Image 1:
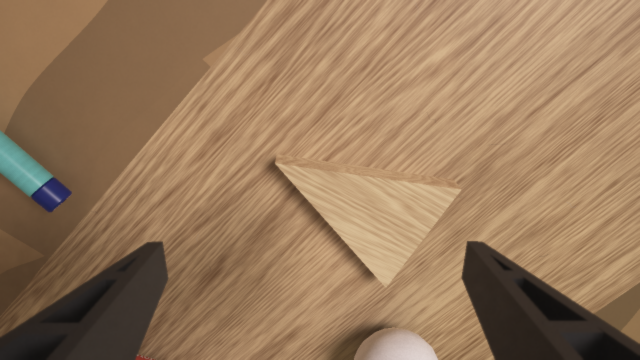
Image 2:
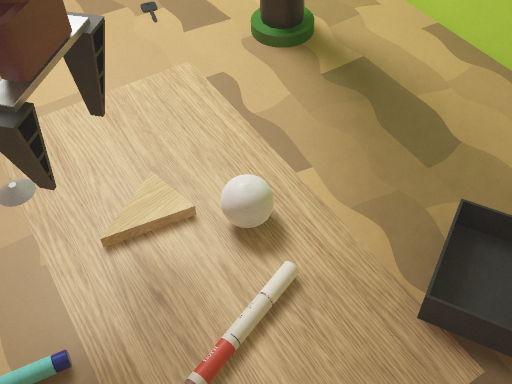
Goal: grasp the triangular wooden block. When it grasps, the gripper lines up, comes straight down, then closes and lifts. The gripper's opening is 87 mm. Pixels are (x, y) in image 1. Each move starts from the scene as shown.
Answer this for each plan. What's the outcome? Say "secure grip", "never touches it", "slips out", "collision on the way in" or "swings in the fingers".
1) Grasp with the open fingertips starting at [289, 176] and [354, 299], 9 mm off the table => collision on the way in
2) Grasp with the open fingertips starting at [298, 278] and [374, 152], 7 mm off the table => secure grip
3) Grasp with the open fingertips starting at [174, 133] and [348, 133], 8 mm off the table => never touches it
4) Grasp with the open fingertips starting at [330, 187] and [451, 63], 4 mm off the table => collision on the way in
